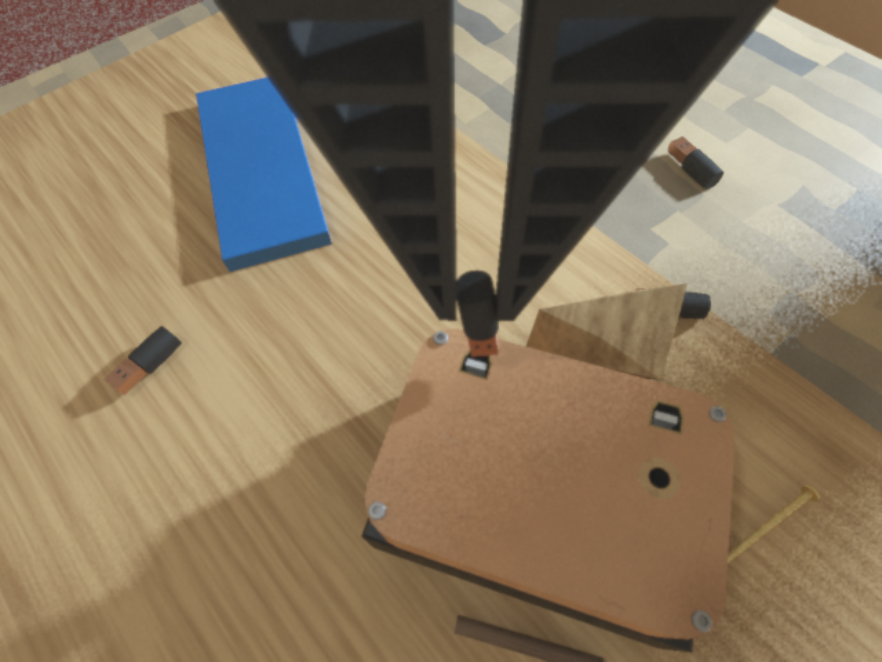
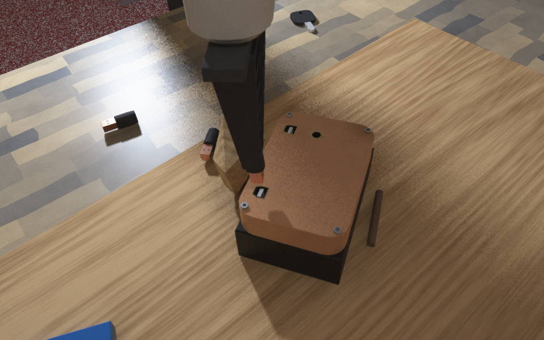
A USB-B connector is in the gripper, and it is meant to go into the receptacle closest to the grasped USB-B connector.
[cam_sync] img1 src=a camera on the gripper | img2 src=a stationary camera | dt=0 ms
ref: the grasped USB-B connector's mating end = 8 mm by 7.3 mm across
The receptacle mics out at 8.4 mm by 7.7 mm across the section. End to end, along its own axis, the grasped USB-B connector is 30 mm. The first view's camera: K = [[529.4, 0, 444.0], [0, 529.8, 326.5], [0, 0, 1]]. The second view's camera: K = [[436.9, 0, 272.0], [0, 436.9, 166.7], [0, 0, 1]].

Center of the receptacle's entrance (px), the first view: (476, 363)
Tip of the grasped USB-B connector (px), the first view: (484, 345)
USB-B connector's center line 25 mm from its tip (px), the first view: (476, 297)
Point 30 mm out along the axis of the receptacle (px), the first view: (479, 314)
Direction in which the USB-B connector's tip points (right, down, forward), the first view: [0.15, 0.53, 0.84]
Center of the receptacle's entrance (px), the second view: (260, 191)
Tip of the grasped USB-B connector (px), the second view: (257, 178)
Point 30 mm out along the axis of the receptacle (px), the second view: (257, 157)
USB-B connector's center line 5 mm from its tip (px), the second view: (256, 173)
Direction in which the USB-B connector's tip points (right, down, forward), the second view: [0.09, 0.58, 0.81]
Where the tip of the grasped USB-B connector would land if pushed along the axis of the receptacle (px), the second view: (258, 188)
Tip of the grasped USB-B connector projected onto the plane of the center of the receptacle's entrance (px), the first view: (483, 359)

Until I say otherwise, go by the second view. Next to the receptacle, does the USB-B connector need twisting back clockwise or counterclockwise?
clockwise

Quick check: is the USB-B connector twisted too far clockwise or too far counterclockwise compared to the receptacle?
counterclockwise

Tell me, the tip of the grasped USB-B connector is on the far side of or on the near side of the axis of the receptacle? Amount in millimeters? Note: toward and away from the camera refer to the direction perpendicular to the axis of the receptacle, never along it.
Far side, 2 mm

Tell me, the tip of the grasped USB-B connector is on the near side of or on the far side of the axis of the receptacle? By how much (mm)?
Far side, 2 mm

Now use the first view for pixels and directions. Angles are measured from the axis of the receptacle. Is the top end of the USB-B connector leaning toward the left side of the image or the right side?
Left side

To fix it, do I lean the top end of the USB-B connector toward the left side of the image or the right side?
Right side

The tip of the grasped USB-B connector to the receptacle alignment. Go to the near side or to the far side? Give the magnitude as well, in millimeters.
Near side, 2 mm

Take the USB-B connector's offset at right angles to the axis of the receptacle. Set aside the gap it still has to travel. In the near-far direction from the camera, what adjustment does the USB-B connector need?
Move it nearer the camera.
